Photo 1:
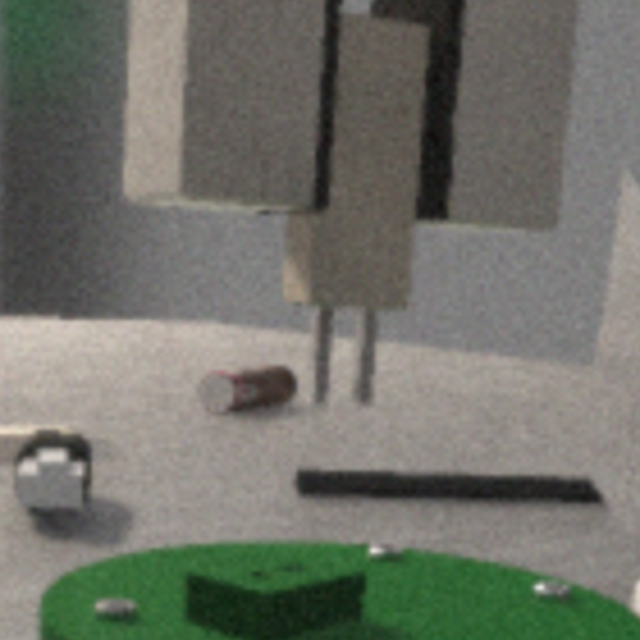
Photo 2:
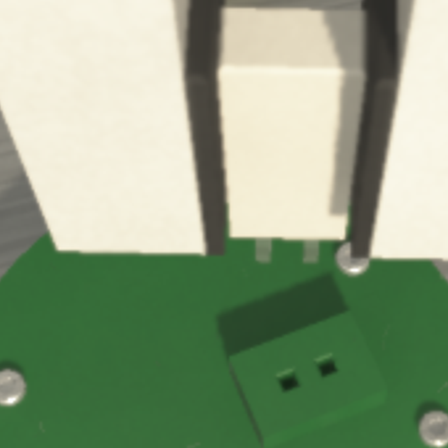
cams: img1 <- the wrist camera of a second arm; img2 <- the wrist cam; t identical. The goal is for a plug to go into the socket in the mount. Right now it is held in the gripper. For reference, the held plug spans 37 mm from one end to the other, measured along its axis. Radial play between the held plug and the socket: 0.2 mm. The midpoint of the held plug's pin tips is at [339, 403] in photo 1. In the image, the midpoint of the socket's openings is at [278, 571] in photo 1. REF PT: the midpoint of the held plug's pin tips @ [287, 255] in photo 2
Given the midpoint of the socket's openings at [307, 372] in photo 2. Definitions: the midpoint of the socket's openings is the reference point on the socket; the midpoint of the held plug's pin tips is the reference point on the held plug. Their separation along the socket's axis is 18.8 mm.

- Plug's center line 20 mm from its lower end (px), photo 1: [352, 202]
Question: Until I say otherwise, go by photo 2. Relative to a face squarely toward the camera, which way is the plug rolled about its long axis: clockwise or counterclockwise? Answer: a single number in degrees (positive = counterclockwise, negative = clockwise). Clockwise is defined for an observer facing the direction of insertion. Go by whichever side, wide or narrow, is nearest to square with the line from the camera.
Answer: +0.2
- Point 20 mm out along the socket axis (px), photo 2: [313, 305]
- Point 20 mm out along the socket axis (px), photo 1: [288, 385]
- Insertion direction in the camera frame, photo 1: [-0.06, 0.98, 0.17]
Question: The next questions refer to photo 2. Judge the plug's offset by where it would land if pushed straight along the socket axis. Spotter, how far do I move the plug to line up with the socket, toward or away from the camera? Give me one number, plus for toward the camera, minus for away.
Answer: +6.2 mm
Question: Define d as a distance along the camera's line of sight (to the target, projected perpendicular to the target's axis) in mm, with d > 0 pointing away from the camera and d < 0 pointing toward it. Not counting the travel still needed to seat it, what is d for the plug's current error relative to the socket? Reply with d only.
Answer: 6.2
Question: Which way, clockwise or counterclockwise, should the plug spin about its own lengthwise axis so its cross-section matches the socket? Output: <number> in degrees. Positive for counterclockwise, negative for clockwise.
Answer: +23.8
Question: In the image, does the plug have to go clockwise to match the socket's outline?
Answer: No.
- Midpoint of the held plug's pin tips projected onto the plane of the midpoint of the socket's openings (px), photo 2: [285, 324]
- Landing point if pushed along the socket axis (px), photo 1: [327, 584]
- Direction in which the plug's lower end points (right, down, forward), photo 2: [-0.01, 0.38, 0.93]
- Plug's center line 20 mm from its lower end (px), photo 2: [289, 157]
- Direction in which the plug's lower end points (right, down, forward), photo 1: [-0.06, 0.98, 0.17]
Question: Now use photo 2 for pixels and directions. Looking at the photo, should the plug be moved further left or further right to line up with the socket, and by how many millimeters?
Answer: Further right, 3.0 mm
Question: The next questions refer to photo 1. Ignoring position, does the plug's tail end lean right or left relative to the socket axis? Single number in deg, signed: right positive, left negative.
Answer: -0.1
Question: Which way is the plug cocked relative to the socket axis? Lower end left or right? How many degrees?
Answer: 0.1° right
